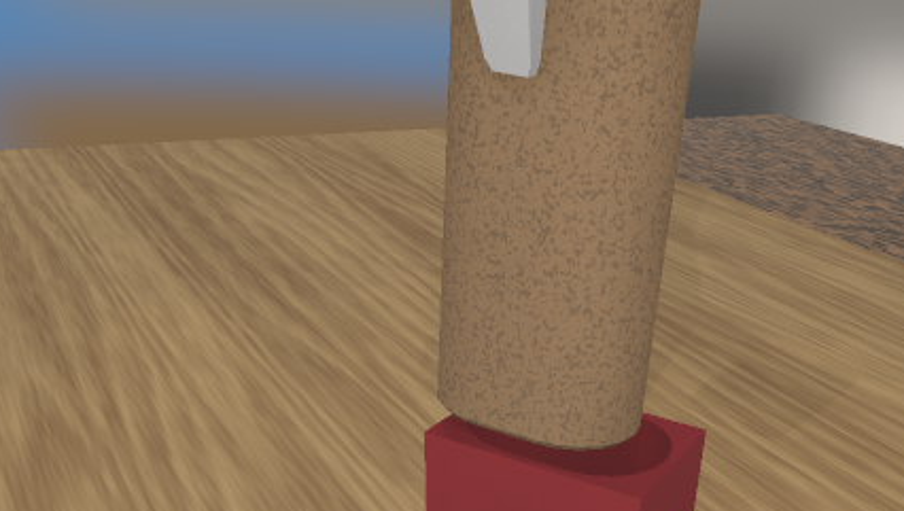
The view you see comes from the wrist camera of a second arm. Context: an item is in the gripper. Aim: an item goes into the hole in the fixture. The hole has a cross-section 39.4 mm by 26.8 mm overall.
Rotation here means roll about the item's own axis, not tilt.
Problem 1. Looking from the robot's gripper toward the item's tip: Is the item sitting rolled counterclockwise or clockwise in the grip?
Counterclockwise
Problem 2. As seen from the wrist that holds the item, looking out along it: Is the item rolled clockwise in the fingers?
No
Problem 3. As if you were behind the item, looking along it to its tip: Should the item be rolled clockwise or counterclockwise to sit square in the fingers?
Clockwise
